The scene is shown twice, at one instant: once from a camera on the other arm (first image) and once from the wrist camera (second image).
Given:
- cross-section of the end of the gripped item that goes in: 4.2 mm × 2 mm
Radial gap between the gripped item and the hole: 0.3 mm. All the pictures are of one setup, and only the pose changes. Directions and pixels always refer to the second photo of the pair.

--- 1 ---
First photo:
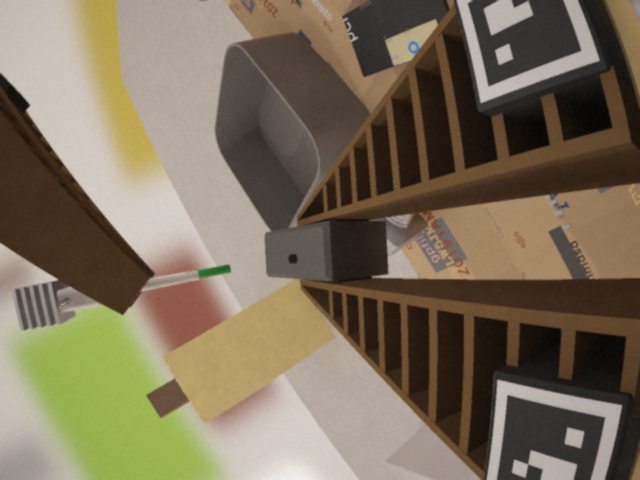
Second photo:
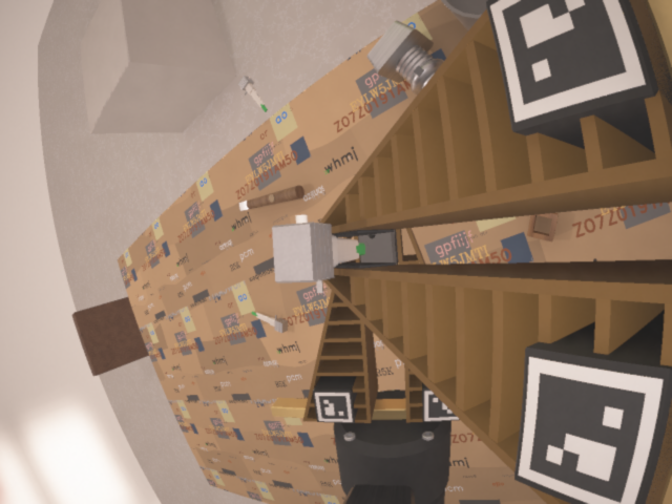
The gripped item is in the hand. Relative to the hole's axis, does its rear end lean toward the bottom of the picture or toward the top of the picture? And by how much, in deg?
Up, 12°

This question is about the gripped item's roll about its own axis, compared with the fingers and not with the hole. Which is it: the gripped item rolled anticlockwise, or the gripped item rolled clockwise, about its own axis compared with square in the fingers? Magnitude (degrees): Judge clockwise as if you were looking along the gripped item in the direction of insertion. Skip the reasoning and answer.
0°

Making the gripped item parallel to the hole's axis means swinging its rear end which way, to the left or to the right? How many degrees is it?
Right, 9°

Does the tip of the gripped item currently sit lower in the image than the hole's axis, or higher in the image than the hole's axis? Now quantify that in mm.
Lower, 2 mm

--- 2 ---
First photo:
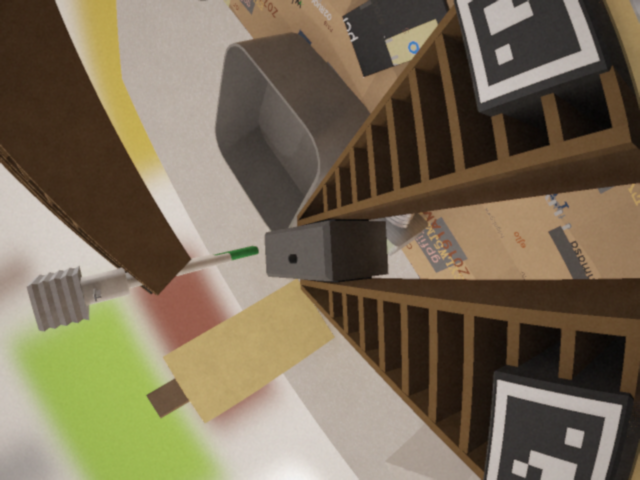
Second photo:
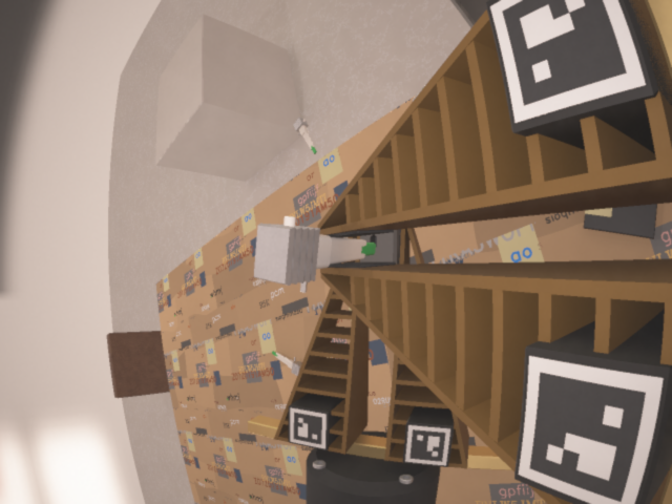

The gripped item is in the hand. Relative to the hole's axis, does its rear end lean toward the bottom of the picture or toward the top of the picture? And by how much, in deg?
0°

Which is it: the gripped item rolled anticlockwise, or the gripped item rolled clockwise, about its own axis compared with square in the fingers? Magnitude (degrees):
Clockwise, 10°

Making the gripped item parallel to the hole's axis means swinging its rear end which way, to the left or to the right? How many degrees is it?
Right, 10°

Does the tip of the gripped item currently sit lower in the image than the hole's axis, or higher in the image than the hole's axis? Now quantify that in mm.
Lower, 2 mm

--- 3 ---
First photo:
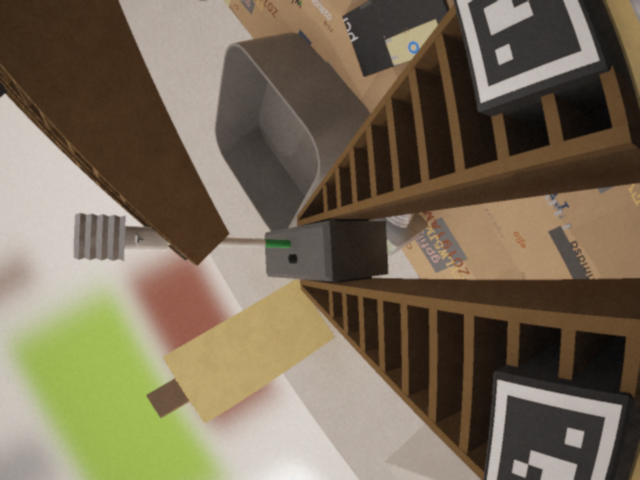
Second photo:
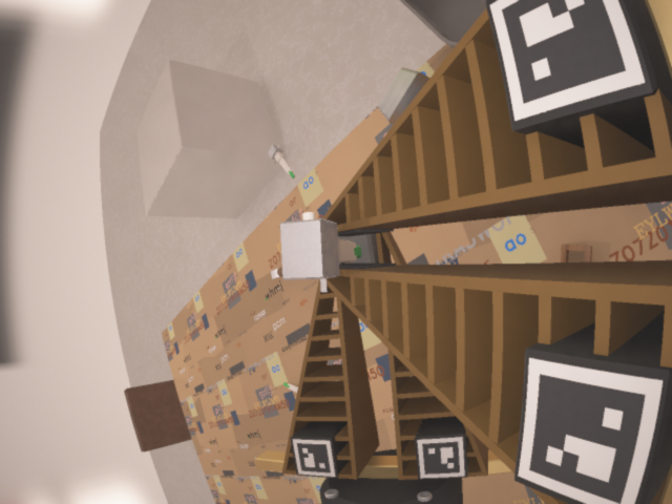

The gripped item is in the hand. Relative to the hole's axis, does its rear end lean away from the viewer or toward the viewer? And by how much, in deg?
Toward, 4°

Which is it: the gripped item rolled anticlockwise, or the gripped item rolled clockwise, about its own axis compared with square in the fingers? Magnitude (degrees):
0°

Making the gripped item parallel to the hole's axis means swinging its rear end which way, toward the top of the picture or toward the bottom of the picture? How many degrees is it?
Down, 2°

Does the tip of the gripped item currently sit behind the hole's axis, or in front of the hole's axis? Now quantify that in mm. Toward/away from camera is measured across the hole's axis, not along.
In front, 4 mm

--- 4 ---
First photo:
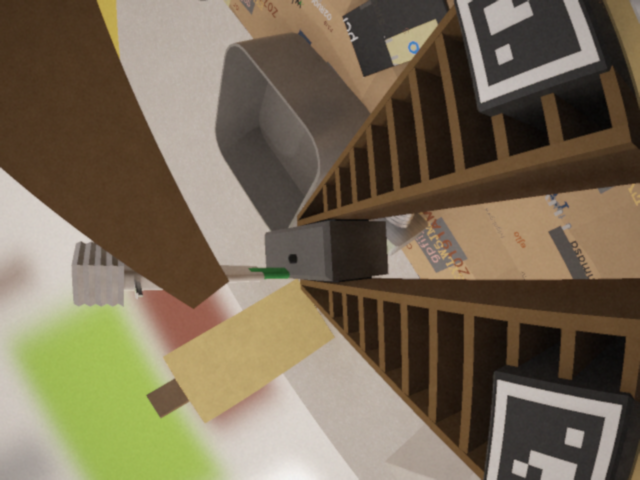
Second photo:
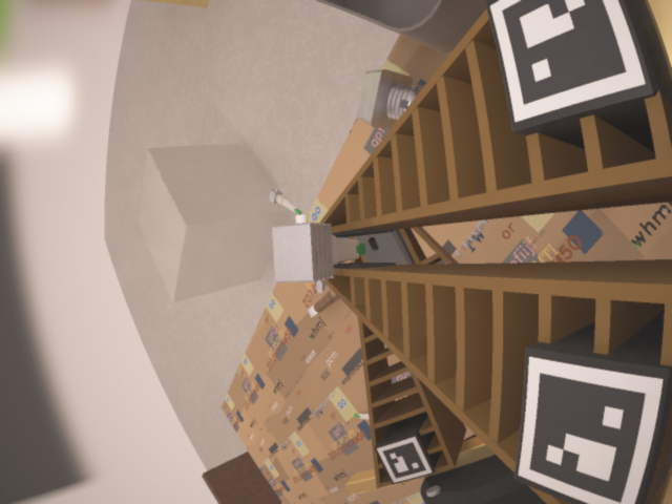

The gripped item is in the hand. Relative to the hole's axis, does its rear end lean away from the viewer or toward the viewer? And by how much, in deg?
Toward, 3°

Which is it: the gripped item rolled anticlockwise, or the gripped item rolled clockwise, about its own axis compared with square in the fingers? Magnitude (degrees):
0°

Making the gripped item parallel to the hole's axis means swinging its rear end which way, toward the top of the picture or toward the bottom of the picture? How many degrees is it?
Down, 1°

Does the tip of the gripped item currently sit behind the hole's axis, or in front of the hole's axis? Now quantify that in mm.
Behind, 3 mm

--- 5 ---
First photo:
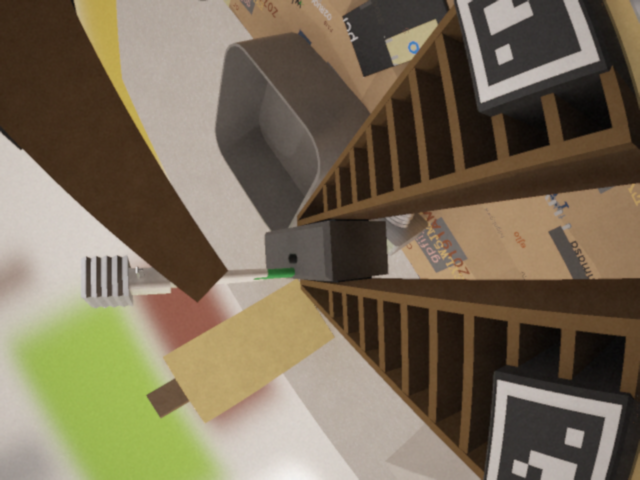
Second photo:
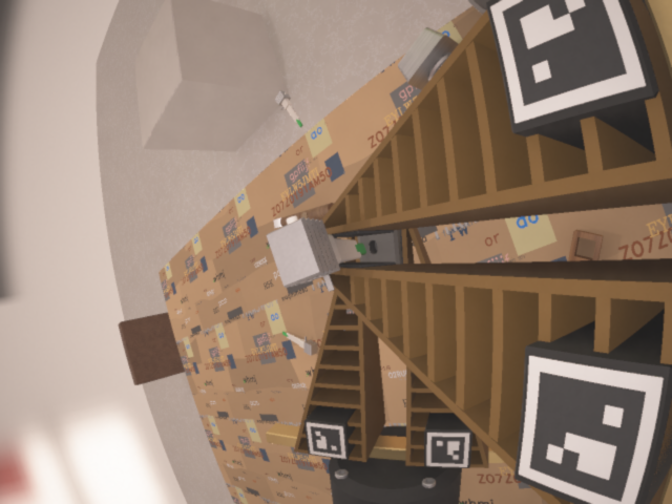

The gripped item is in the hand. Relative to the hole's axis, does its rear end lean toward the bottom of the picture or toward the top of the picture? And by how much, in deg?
Up, 9°

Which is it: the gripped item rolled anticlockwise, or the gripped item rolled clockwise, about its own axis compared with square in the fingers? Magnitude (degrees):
Anticlockwise, 18°

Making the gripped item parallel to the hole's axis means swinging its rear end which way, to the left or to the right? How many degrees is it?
Right, 1°

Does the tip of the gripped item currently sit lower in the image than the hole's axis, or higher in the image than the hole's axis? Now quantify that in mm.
Lower, 1 mm

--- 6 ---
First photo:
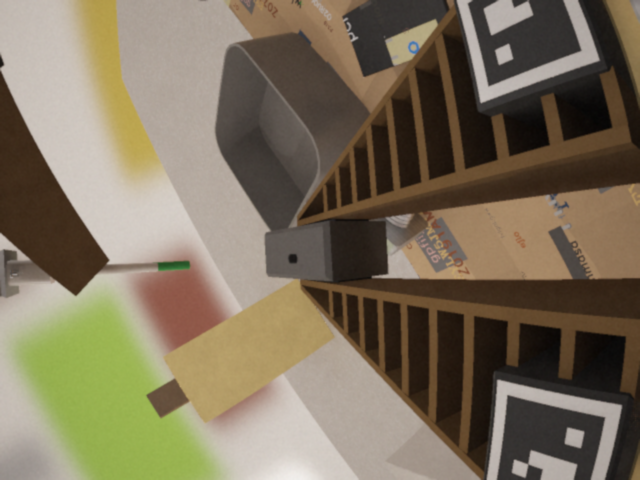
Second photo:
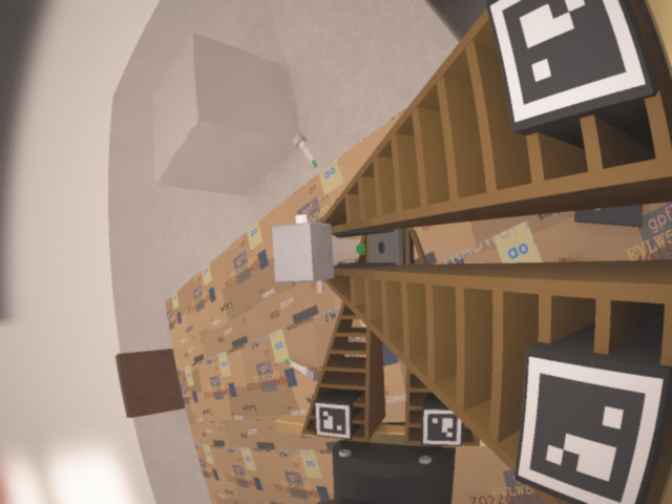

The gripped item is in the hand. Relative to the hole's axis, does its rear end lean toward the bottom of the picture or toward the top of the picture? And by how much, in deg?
0°

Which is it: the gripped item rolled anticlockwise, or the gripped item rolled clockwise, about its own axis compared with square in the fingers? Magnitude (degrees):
0°

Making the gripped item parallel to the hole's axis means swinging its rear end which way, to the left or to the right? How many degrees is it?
0°

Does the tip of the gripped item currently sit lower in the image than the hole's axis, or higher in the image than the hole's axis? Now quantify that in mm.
0 mm
